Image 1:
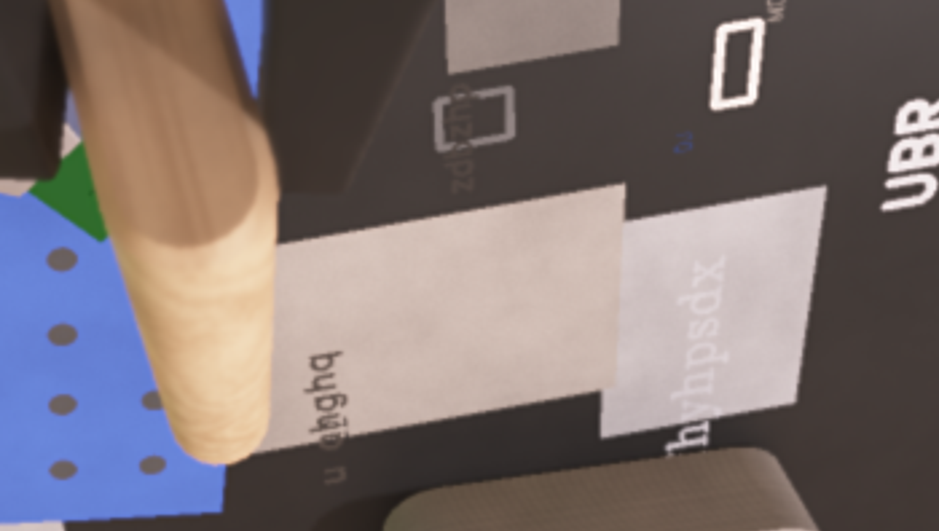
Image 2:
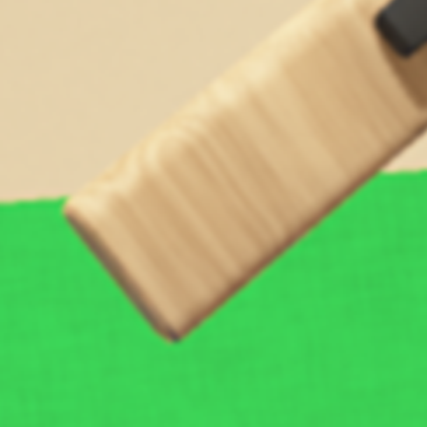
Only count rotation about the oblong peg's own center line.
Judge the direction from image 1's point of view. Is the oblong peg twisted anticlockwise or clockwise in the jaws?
Anticlockwise
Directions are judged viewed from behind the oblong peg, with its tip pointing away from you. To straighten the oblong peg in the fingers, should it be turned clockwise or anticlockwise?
Clockwise
